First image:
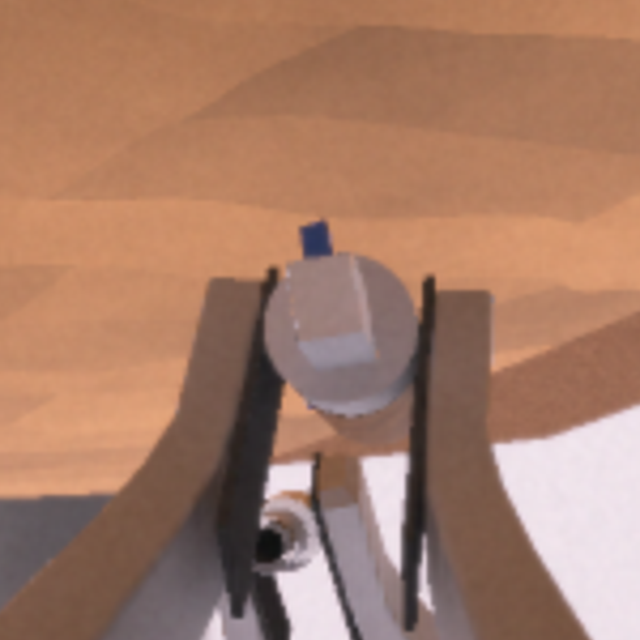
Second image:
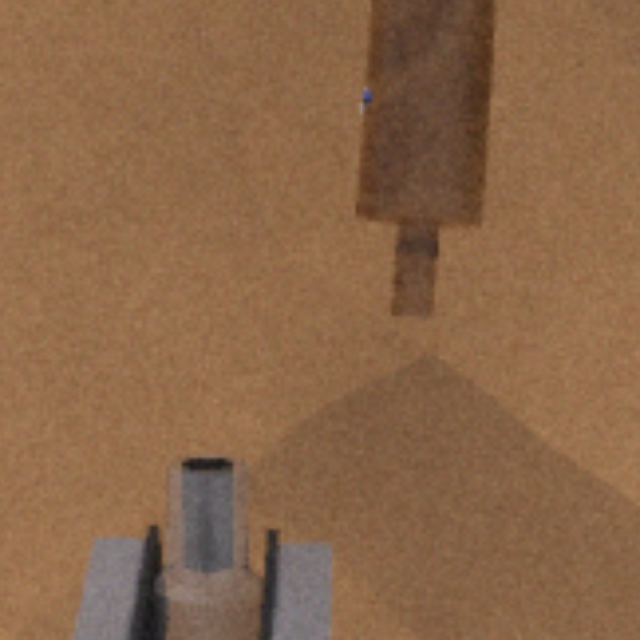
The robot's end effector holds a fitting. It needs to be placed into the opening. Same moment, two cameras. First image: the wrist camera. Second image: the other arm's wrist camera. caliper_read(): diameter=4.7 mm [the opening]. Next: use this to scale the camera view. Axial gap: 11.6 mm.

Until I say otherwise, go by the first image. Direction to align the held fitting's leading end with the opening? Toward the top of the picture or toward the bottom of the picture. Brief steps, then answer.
Leading end at [381, 398], opening at [266, 546]
Gap along the axis ≈ 11.6 mm
Pushed straight in, it lands at [390, 395]
Its miss has a component of 154.0 px toward the top of the picture
Scale that way ≈ 7.8 px/mm
Offset = 154.0 / 7.8 = 19.7 mm
So: down
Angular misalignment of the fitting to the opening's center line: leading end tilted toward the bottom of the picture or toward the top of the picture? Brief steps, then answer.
Leading end at [381, 398]
50 mm back along its center line: [341, 329]
If it were straight, that would be at [319, 416]
The difference has a component of 87.6 px toward the top of the picture
At about 11.74 px/mm, that's 87.6 / 11.74 = 7.5 mm
Its rear end leans asin(7.5 / 50) = 9° that way, so its leading end points toward the bottom of the picture
So: down
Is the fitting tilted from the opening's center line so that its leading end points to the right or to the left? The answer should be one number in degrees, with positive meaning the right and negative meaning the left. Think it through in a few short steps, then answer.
Leading end at [381, 398]
50 mm back along its center line: [341, 329]
If it were straight, that would be at [319, 416]
The difference has a component of 20.7 px to the right
At about 11.85 px/mm, that's 20.7 / 11.85 = 1.7 mm
Its rear end leans asin(1.7 / 50) = 2° that way, so its leading end points to the left
So: -2
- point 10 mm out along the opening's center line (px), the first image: [250, 556]
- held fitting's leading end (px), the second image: [412, 316]
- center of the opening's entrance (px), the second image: [207, 463]
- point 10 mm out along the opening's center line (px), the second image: [207, 356]
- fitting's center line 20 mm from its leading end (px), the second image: [426, 122]
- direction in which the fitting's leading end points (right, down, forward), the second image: [-0.08, 0.99, -0.12]
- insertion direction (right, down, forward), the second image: [-0.01, 1.00, 0.02]
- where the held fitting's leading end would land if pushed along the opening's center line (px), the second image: [410, 427]
